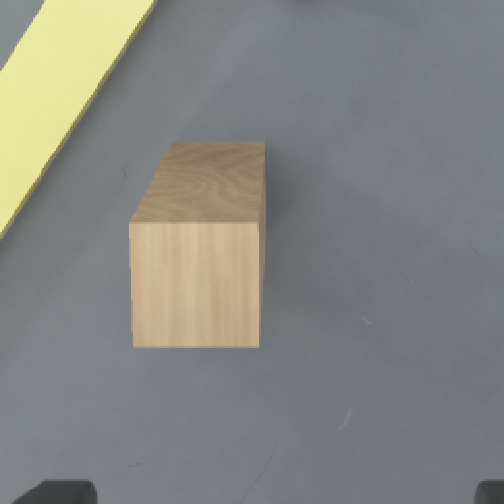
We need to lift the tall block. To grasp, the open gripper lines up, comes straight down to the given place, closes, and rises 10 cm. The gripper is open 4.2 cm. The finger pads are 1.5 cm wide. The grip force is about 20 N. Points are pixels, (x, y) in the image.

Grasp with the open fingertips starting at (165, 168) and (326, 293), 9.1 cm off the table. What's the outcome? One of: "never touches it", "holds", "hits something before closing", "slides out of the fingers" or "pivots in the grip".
never touches it
